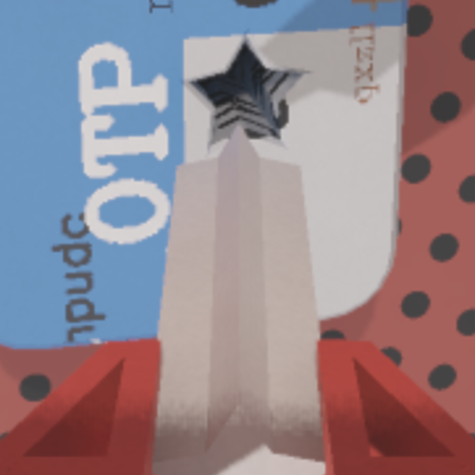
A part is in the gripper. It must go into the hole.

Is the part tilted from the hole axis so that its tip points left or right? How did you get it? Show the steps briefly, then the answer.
Tip at (238, 183)
50 mm back along its center line: (238, 424)
If it were straight, that would be at (377, 418)
The difference has a component of 135.8 px left
At about 12.49 px/mm, that's 135.8 / 12.49 = 10.9 mm
Its rear end leans asin(10.9 / 50) = 13° that way, so its tip points right
=> Right
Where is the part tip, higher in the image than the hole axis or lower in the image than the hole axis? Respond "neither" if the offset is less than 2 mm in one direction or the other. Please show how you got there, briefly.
Tip at (238, 183), hole at (247, 97)
Gap along the axis ≈ 16.8 mm
Pushed straight in, it lands at (208, 133)
Its miss has a component of 32.8 px down in the image
Scale that way ≈ 7.78 px/mm
Offset = 32.8 / 7.78 = 4.2 mm
=> Lower
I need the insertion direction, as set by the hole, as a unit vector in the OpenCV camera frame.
[-0.22, -0.36, 0.91]
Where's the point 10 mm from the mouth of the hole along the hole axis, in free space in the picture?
(267, 124)
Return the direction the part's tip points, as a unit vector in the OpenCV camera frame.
[0.00, -0.37, 0.93]
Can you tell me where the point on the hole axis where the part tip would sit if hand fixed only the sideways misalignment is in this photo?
(281, 144)
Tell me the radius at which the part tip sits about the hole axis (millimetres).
6.4
